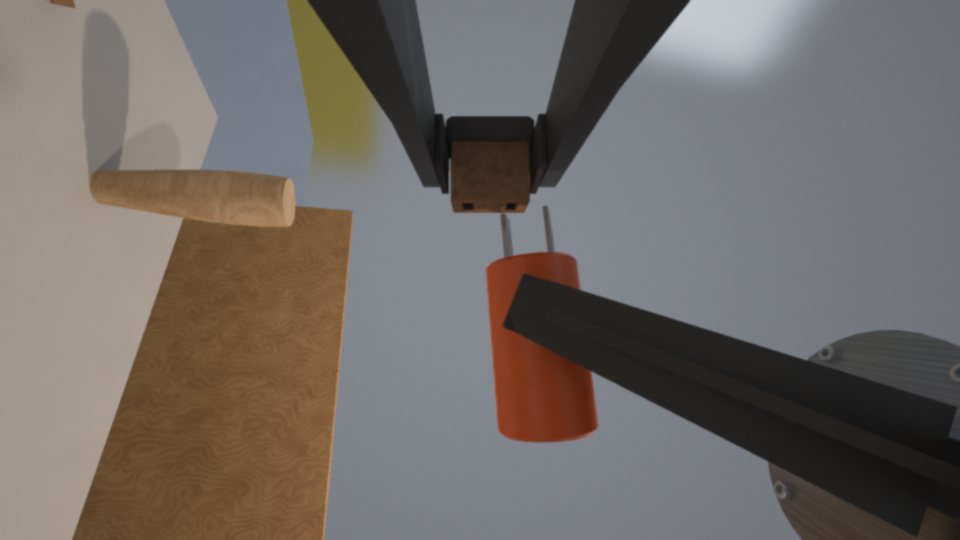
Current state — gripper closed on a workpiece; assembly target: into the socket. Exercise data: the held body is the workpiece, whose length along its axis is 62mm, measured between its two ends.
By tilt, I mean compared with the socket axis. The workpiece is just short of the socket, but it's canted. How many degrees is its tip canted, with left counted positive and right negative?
+5°
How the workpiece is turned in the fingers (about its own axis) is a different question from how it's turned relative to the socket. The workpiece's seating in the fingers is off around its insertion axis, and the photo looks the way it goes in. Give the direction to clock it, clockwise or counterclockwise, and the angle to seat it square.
clockwise, 13°
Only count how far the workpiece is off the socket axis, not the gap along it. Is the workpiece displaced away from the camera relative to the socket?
Yes
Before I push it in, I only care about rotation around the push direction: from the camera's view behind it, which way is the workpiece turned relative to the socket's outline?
Counterclockwise
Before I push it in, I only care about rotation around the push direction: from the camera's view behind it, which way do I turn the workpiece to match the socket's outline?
Clockwise
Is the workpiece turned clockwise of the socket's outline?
No.
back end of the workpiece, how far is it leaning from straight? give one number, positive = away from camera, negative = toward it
-6°
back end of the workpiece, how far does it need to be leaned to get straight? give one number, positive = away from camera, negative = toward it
+6°
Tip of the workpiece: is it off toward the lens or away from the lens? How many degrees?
Away from the lens, 6°
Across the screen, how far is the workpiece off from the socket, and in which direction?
11 mm to the right
